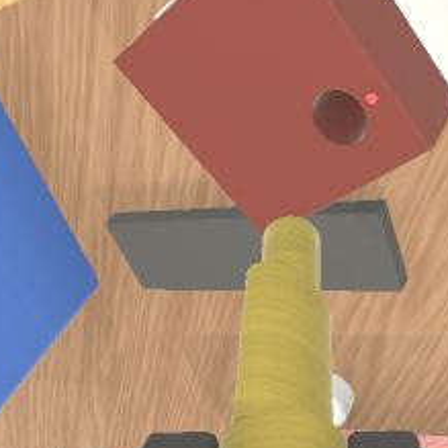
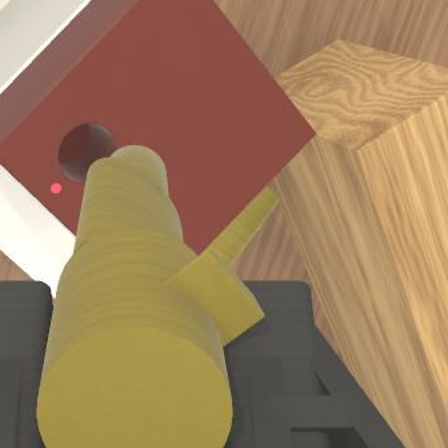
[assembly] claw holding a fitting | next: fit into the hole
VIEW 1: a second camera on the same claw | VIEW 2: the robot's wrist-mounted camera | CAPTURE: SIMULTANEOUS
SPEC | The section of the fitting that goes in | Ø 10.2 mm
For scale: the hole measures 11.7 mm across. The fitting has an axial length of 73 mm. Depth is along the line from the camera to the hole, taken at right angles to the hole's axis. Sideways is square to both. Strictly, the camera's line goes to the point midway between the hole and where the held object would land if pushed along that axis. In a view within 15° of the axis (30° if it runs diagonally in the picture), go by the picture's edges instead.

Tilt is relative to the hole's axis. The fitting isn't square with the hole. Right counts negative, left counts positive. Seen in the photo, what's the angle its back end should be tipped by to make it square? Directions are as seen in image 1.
18°
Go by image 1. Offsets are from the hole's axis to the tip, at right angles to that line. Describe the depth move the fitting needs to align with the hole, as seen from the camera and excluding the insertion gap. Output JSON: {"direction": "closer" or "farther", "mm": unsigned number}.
{"direction": "closer", "mm": 2.7}
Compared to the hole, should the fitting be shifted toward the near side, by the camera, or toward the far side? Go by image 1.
Toward the near side, 2.7 mm.
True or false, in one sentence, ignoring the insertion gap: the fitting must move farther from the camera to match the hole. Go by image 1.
False, it must not move farther from the camera.
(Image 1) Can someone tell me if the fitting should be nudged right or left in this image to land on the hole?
It should be nudged left.
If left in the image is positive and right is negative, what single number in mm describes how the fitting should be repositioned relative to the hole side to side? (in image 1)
+4.7 mm
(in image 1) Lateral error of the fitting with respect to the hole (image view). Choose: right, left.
Right
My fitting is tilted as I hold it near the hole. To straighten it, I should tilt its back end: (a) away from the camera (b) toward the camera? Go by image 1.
a
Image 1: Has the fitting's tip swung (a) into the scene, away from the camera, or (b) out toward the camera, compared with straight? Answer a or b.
a
